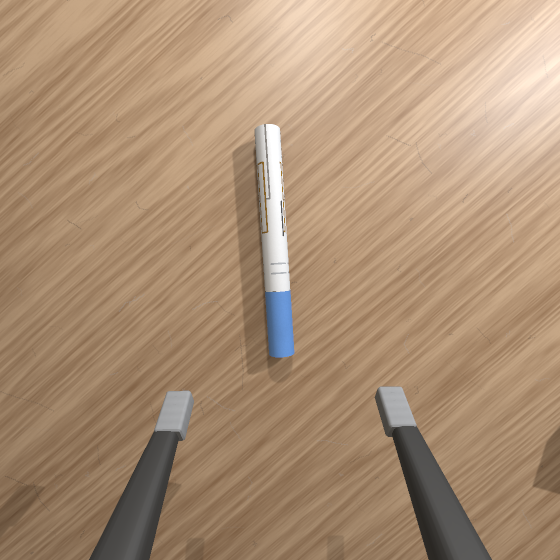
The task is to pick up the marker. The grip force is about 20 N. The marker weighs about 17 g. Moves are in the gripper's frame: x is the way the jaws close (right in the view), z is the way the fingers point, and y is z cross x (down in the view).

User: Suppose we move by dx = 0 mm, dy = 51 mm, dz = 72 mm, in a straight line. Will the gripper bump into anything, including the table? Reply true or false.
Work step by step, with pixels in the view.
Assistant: Path of the gripper's tip: (284, 394) to (282, 338)
Height above the table: 85 mm to -4 mm
After 84 mm, a finger hits the table at (335, 342).
Answer: true

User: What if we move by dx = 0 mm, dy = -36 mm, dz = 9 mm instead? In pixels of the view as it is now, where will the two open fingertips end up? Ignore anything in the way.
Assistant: (177, 308) and (387, 303)

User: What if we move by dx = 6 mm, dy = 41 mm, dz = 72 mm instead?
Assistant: (239, 329) and (343, 327)

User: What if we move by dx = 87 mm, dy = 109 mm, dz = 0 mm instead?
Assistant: (374, 495) and (488, 493)

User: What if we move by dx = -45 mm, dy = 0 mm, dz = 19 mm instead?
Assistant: (96, 357) and (256, 354)

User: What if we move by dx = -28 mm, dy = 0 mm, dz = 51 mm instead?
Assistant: (160, 305) and (293, 302)

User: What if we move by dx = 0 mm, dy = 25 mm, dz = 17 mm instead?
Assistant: (212, 391) and (356, 388)
